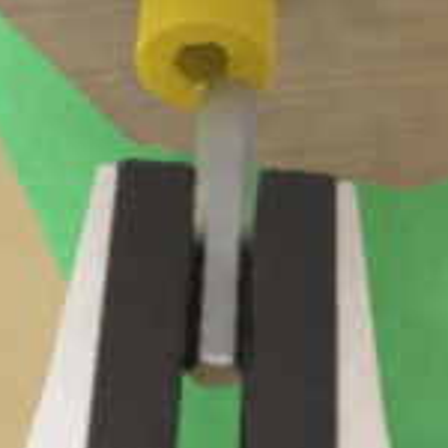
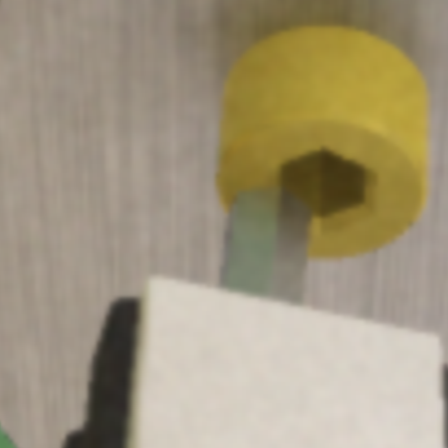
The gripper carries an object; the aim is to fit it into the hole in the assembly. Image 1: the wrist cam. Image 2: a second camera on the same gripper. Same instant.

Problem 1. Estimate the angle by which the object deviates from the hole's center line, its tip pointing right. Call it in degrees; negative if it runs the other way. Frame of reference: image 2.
2
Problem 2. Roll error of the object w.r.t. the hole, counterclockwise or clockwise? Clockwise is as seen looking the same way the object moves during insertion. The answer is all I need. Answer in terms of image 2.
clockwise
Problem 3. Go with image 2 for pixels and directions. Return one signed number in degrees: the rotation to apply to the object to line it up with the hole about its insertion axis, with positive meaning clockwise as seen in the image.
-14
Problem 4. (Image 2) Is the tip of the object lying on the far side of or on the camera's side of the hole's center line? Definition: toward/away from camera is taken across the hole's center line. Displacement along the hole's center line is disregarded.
far side
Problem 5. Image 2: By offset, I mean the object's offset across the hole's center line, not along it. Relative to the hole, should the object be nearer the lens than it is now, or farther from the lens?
Nearer
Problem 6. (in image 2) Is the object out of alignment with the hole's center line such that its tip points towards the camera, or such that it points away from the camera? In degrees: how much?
0°
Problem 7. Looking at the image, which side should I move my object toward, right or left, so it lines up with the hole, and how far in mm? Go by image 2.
Right, 3 mm
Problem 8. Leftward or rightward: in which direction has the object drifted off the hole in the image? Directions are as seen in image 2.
Leftward
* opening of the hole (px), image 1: [204, 68]
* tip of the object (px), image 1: [228, 91]
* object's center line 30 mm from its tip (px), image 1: [215, 372]
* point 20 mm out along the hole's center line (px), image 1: [192, 243]
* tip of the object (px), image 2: [269, 211]
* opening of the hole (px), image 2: [321, 191]
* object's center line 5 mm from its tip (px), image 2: [262, 274]
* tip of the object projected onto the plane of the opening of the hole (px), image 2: [269, 208]
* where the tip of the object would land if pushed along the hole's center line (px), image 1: [228, 89]
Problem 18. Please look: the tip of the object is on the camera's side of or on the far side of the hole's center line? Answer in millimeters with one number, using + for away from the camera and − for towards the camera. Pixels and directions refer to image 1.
3
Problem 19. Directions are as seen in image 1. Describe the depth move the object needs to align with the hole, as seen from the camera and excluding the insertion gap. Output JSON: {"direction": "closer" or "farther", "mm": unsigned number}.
{"direction": "closer", "mm": 3}
